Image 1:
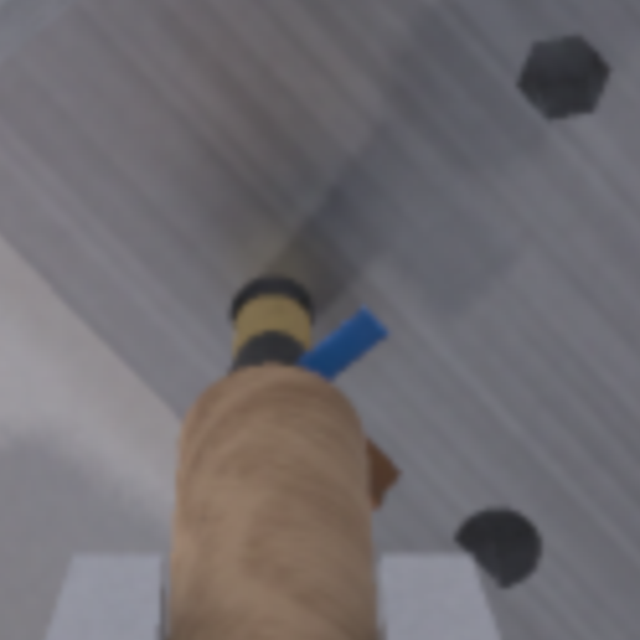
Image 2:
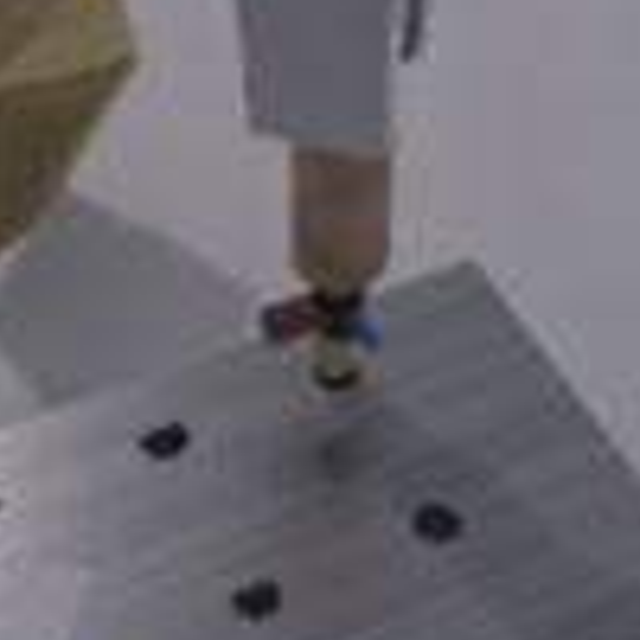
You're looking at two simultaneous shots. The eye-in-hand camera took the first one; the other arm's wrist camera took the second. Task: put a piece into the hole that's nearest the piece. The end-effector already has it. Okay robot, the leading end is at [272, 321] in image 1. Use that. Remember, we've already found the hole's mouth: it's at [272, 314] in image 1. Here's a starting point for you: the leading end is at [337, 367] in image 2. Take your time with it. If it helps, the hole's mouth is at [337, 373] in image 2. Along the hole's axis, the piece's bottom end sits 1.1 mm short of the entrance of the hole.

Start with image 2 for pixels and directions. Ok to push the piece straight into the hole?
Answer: Yes. It's lined up and straight, so push it straight in.

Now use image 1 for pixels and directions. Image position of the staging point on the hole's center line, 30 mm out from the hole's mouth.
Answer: [272, 507]

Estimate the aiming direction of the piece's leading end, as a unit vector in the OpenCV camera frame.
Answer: [0.00, -0.34, 0.94]

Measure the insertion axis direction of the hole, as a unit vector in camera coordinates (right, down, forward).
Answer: [0.00, -0.34, 0.94]

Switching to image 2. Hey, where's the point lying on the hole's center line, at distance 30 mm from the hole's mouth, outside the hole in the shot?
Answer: [342, 208]

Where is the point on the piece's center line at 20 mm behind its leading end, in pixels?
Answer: [339, 260]

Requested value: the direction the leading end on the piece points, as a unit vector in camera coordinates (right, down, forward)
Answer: [-0.03, 0.67, 0.74]

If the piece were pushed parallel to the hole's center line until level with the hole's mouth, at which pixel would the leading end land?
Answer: [337, 373]

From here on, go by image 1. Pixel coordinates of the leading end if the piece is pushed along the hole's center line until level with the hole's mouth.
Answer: [272, 315]
